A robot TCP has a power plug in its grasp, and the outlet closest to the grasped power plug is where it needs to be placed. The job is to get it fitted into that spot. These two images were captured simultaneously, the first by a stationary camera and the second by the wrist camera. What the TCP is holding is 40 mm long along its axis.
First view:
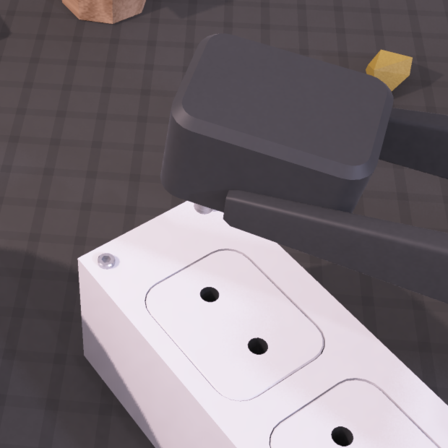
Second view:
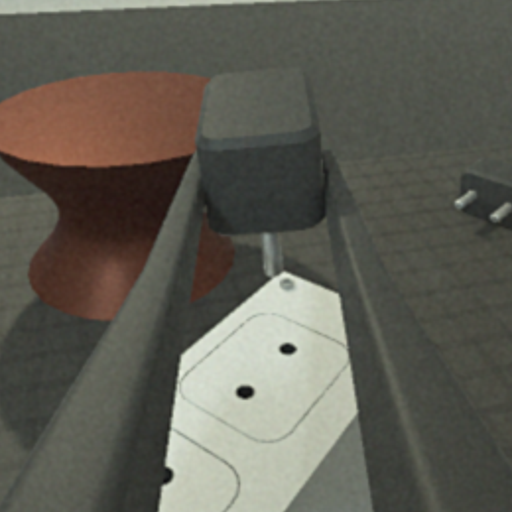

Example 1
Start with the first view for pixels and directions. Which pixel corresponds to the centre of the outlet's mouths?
[233, 319]
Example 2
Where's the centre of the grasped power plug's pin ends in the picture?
[244, 221]
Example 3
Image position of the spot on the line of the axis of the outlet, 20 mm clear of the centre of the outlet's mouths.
[242, 270]
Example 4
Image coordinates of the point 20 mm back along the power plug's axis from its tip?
[263, 164]
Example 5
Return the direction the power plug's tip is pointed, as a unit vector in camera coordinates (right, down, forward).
[-0.04, 0.51, 0.86]
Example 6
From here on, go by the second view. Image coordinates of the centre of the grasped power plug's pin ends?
[273, 246]
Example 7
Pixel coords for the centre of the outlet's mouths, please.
[267, 369]
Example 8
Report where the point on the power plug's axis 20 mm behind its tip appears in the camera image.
[265, 176]
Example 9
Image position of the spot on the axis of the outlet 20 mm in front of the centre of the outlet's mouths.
[267, 303]
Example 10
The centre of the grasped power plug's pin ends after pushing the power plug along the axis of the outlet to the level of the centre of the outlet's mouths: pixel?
[272, 365]
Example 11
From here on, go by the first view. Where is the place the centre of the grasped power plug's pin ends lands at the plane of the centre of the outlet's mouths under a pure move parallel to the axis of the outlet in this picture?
[228, 313]
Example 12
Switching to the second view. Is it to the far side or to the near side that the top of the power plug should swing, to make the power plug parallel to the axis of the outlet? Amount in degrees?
6° to the far side
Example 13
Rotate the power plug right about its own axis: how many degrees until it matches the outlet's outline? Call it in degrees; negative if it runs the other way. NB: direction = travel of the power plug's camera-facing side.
-36
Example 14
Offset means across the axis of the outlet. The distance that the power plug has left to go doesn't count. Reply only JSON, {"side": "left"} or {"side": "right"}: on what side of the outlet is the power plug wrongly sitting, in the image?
{"side": "right"}
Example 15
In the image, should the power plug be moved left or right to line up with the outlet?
Left
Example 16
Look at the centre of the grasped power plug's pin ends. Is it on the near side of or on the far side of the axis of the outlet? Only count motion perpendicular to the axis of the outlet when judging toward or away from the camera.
Far side
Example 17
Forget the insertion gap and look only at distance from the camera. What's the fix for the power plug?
Move it toward the camera.
